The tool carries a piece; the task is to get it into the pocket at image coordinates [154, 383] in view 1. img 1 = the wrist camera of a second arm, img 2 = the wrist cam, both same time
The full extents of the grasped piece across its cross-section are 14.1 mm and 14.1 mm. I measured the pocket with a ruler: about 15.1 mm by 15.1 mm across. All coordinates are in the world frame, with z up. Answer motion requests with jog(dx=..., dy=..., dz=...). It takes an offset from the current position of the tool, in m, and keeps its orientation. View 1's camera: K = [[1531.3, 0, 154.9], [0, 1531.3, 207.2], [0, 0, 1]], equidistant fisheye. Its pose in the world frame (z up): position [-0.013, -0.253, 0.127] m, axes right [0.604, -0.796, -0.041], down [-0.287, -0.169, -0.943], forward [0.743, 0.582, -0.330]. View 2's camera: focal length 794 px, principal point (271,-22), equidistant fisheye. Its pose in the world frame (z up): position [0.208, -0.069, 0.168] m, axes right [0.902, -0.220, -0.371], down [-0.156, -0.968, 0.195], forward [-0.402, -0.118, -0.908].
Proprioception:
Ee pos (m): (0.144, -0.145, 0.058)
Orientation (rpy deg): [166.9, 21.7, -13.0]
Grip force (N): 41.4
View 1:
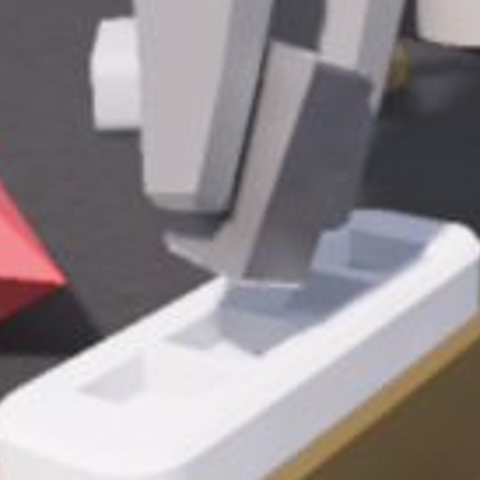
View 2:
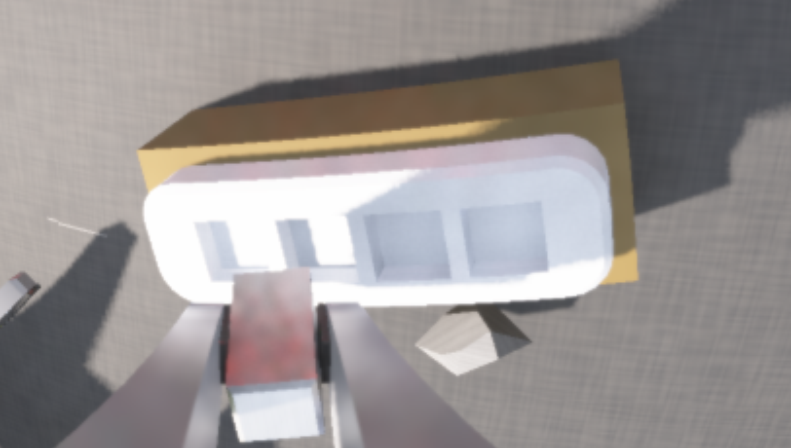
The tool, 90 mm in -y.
jog(dx=0.000, dy=-0.090, dz=0.000)

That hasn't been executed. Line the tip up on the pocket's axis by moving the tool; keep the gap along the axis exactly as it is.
jog(dx=-0.014, dy=0.003, dz=0.000)
